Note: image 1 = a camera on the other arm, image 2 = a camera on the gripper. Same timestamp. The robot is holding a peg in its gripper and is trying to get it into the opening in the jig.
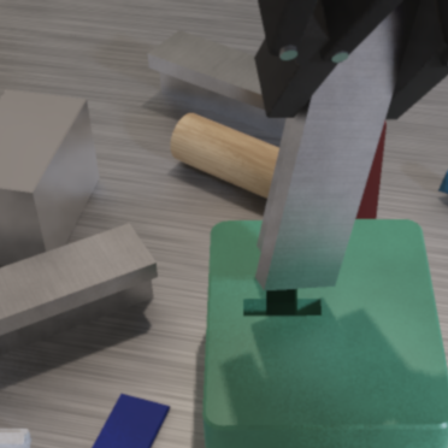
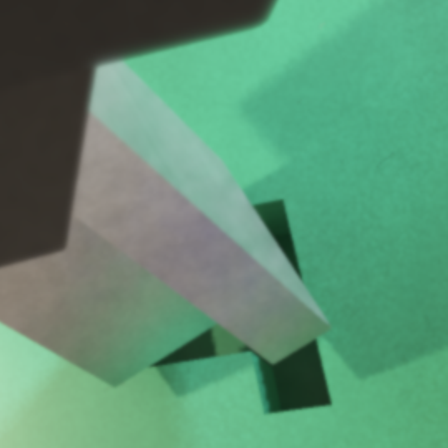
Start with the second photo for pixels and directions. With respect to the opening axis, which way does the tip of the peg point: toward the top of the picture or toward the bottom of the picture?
Down
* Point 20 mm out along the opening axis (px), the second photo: (171, 293)
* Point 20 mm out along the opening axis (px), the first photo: (282, 246)
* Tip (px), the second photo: (183, 297)
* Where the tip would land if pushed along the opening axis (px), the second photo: (199, 309)
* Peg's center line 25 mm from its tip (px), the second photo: (90, 227)

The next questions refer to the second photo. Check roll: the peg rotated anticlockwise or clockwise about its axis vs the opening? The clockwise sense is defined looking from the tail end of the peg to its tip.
Anticlockwise

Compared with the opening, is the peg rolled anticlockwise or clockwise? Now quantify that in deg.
Anticlockwise, 20°
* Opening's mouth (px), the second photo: (202, 316)
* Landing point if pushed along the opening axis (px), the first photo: (284, 287)

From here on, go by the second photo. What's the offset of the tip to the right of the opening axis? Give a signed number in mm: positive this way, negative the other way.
-0.4

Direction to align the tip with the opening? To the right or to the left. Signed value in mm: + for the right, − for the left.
0.4
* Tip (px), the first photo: (284, 266)

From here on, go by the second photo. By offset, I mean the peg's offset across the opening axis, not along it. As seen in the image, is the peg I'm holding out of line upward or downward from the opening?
upward

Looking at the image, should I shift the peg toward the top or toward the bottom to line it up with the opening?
Shift it toward the bottom of the image.
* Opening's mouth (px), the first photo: (281, 288)
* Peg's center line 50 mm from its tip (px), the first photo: (318, 134)

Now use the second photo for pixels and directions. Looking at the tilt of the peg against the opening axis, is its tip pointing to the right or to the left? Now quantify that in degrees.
Right, 12°

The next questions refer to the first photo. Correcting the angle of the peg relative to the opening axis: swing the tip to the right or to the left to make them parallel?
Right

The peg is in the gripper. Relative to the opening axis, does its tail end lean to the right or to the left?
Right
